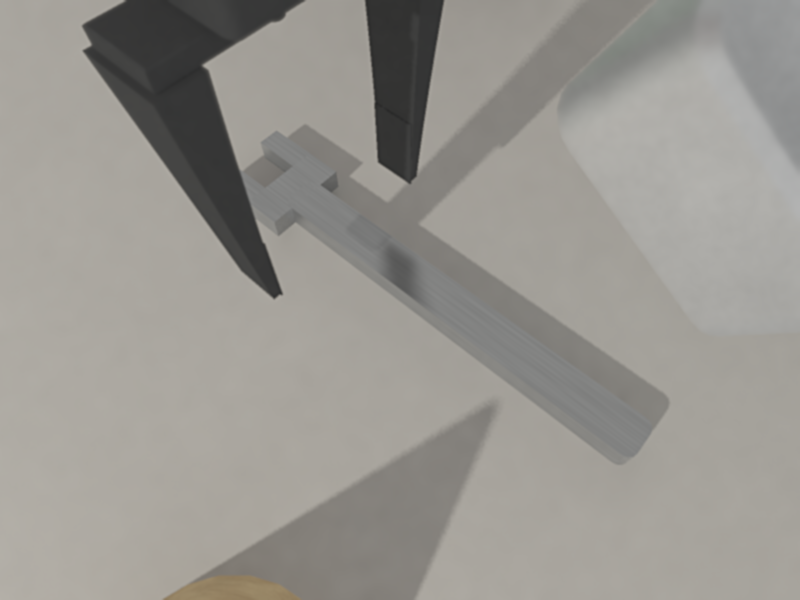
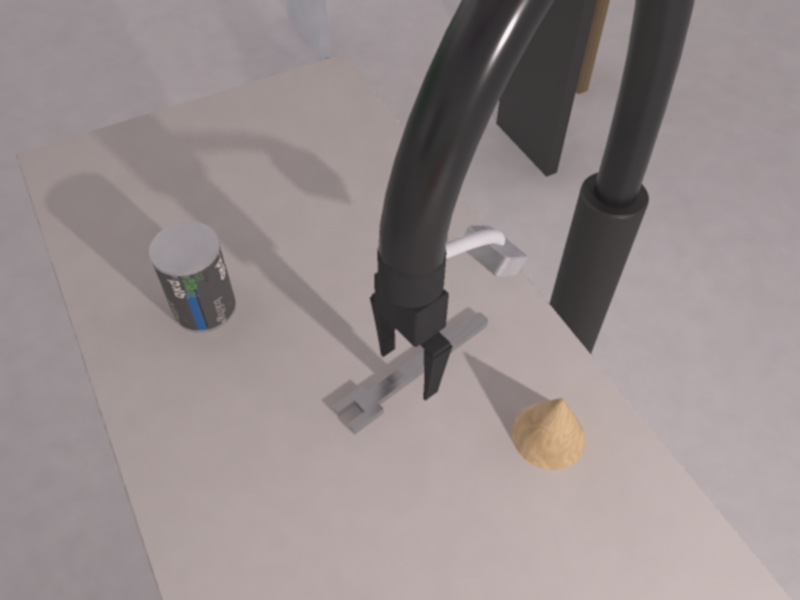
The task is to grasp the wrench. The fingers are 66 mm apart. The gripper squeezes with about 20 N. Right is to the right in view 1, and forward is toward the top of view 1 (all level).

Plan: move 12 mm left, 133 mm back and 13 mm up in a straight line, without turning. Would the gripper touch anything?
Yes.
